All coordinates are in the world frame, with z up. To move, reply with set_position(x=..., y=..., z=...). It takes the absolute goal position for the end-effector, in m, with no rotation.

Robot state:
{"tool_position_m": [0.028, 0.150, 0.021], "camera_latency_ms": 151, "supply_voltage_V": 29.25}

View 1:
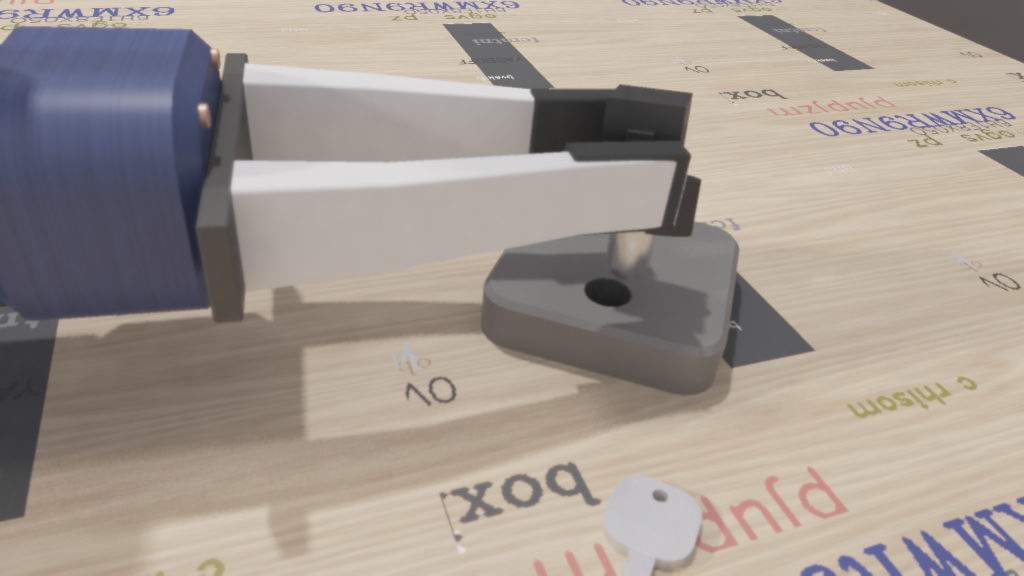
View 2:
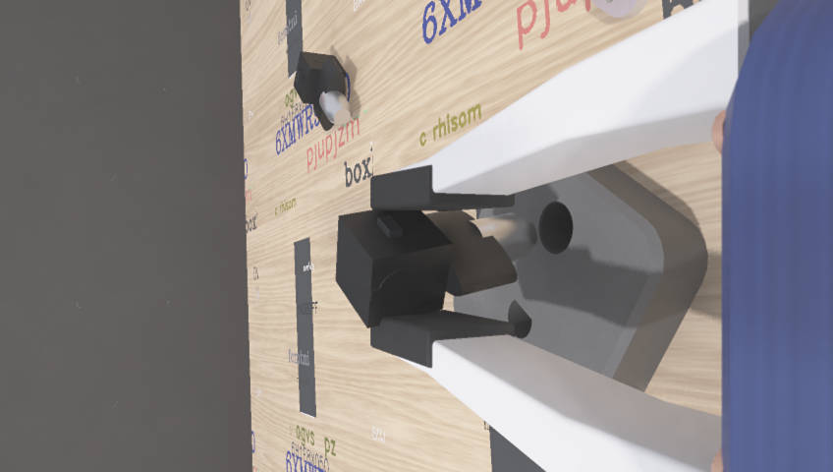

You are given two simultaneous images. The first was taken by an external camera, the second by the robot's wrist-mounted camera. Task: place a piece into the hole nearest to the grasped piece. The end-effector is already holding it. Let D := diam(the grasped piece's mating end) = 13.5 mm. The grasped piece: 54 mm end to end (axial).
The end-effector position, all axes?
[0.028, 0.150, 0.021]
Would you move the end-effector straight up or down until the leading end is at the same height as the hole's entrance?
set_position(x=0.028, y=0.150, z=0.016)
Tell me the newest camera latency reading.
151 ms
